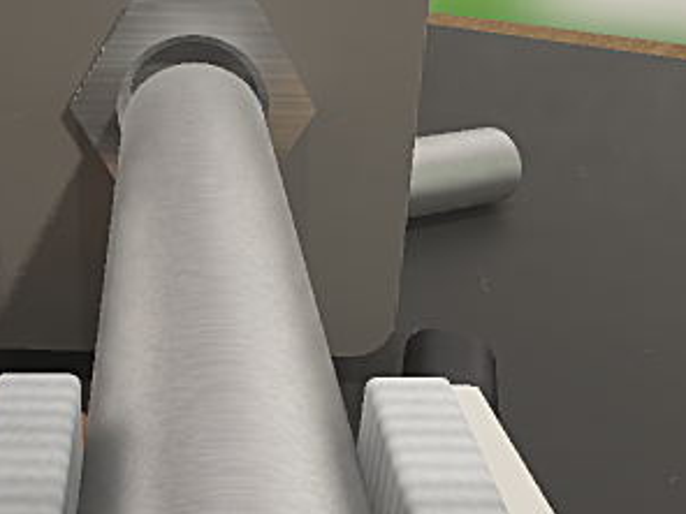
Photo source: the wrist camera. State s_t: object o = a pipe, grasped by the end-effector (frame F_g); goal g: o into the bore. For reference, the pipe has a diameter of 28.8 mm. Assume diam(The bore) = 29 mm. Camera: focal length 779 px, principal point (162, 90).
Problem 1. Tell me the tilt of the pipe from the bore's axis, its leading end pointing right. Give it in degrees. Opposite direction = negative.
-1
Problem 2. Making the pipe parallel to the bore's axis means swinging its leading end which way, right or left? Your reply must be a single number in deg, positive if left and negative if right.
-1
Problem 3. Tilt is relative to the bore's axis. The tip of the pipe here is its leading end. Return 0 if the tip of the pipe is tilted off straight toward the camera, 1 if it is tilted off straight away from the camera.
0
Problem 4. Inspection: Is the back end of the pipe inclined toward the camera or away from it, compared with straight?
The back end is inclined 7° away from the camera.
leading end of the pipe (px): (193, 129)
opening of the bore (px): (192, 109)
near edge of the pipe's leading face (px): (190, 63)
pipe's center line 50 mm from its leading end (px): (204, 281)
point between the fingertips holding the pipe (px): (218, 465)
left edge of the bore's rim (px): (125, 112)
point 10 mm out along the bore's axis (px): (193, 123)
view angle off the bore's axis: 17°
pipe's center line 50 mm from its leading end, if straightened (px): (198, 243)
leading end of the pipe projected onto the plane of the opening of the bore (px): (192, 113)
